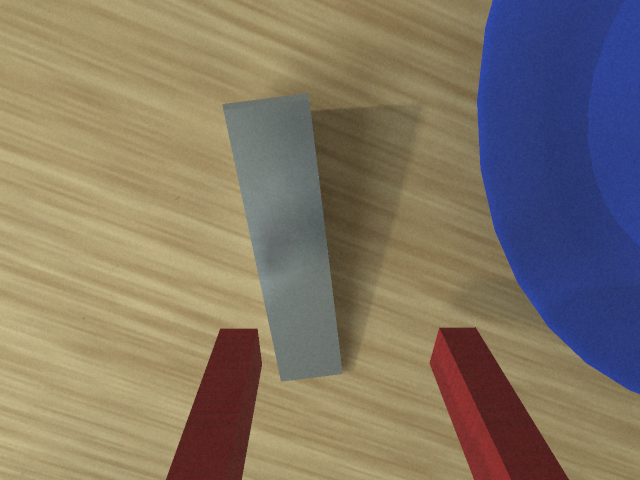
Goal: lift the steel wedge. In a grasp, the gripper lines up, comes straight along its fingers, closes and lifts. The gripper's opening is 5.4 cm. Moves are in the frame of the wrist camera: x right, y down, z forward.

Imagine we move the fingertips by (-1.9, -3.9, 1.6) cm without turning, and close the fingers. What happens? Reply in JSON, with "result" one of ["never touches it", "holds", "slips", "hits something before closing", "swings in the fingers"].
{"result": "never touches it"}

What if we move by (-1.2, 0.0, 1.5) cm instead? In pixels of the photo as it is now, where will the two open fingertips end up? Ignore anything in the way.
(234, 332) and (385, 331)

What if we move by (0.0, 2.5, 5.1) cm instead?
(280, 361) and (394, 361)

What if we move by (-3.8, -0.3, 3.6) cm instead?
(186, 309) and (313, 309)

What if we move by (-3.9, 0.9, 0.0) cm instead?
(135, 375) and (310, 374)

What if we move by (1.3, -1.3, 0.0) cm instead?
(302, 304) and (476, 303)

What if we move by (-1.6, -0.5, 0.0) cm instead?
(209, 330) and (383, 330)

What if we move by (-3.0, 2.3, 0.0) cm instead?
(161, 422) and (336, 420)
